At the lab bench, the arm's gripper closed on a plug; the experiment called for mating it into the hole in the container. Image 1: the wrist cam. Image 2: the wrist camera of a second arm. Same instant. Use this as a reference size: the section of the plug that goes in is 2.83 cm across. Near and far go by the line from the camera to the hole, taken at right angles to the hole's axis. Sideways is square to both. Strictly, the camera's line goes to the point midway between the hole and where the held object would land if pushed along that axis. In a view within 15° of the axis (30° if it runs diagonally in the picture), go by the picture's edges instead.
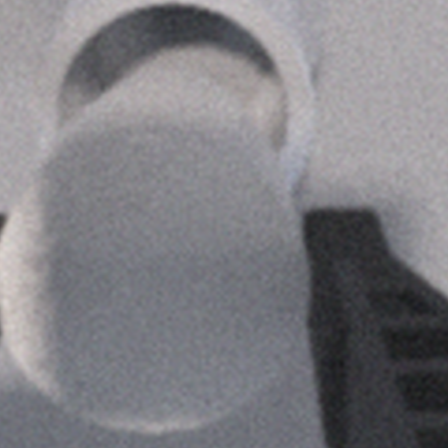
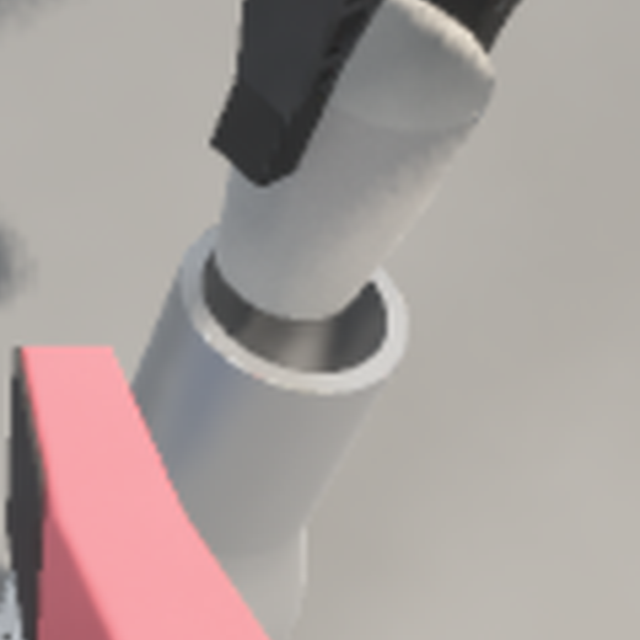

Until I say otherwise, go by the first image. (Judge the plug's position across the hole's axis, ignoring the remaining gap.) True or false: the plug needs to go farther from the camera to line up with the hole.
False

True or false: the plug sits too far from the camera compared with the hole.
True
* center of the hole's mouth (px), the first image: x=173, y=115
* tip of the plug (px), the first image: x=169, y=154
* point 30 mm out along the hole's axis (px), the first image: x=164, y=190
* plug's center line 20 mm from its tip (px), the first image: x=162, y=208
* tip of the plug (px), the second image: x=285, y=264
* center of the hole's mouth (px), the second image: x=294, y=299
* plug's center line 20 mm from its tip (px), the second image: x=329, y=172
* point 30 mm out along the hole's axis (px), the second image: x=362, y=160
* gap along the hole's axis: 3.7 mm
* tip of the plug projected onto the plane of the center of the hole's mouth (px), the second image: x=278, y=281
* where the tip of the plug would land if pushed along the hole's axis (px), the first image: x=170, y=146
